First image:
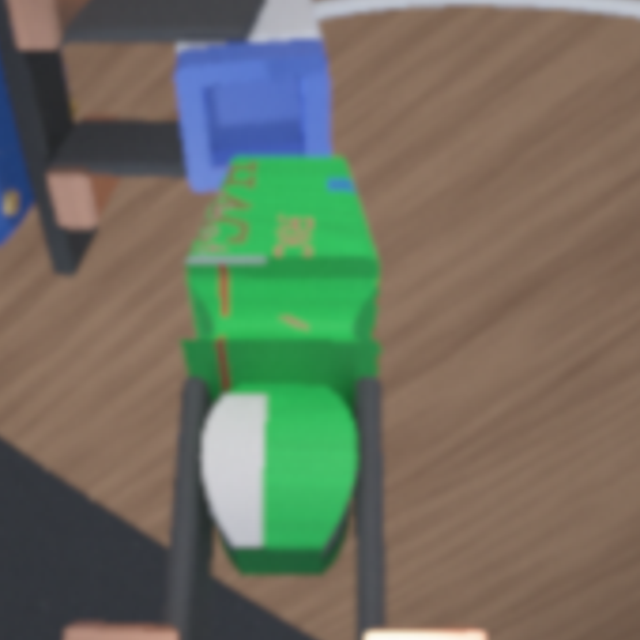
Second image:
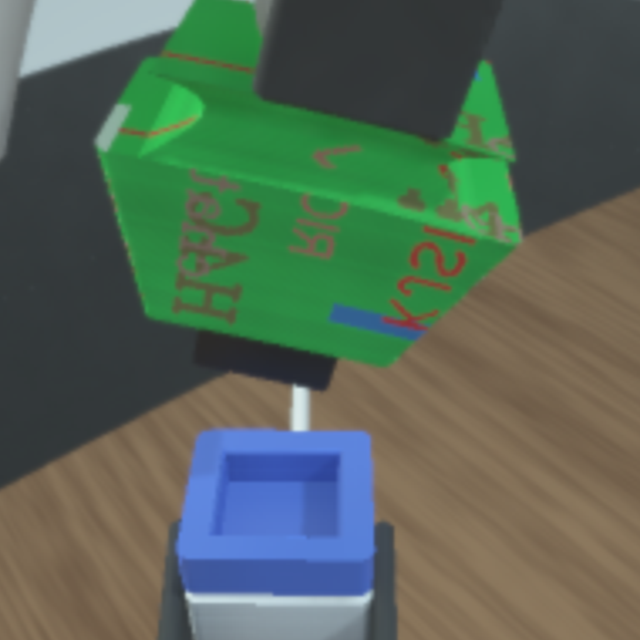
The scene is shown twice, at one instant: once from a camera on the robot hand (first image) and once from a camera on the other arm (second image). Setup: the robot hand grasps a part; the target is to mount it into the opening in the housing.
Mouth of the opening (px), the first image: (256, 125)
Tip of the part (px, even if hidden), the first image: (291, 190)
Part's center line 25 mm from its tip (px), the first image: (286, 317)
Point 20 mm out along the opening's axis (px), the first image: (262, 186)
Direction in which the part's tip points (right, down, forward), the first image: [0.00, -0.87, 0.50]
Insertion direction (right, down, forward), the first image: [-0.12, -0.71, 0.69]
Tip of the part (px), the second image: (266, 336)
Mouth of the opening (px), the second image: (279, 489)
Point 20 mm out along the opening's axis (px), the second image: (273, 378)
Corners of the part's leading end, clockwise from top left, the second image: (214, 287), (329, 311), (322, 392), (195, 365)
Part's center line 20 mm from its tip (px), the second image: (299, 212)
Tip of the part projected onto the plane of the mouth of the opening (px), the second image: (273, 468)
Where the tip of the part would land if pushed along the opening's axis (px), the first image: (281, 118)
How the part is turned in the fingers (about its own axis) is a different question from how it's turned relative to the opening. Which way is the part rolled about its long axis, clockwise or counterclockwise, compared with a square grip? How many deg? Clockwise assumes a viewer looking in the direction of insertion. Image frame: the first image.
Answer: 2° clockwise
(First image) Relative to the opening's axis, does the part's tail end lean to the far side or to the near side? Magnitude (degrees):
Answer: 14° to the far side
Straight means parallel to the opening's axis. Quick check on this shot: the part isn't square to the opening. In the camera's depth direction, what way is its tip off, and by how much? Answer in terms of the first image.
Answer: Toward the camera, 14°
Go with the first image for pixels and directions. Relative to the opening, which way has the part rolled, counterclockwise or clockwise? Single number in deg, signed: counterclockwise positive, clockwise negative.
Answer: -2
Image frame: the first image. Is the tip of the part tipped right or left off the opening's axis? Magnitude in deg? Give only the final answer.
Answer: 8° right
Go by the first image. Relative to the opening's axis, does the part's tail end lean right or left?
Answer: Left
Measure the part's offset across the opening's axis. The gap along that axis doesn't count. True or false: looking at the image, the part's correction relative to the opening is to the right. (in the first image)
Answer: False
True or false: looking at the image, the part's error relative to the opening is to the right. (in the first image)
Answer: True
